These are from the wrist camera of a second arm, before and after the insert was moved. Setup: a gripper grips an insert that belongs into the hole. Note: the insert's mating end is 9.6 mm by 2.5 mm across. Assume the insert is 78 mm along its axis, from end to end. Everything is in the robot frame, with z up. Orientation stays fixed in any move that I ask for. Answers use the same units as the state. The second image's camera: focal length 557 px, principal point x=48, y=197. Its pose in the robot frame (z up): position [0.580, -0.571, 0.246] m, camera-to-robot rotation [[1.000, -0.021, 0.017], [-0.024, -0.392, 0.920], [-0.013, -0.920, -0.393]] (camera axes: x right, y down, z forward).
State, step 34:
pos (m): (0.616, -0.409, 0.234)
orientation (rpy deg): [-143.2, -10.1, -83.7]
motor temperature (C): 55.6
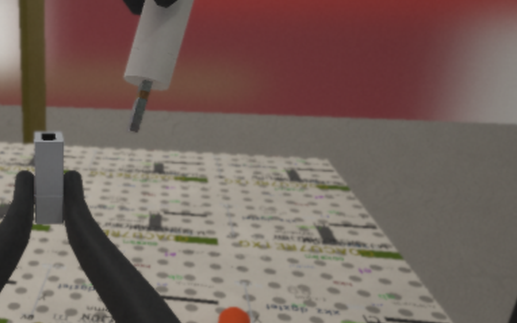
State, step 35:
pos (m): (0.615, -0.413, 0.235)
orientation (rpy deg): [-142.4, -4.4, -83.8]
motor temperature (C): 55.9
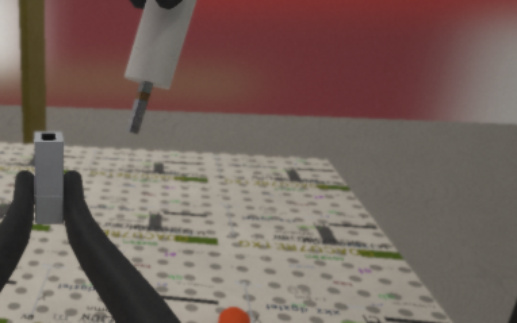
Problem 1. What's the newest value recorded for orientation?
[-142.4, -4.4, -83.8]

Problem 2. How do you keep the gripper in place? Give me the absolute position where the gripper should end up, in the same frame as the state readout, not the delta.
(0.615, -0.413, 0.235)

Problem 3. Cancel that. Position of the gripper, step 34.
(0.616, -0.409, 0.234)
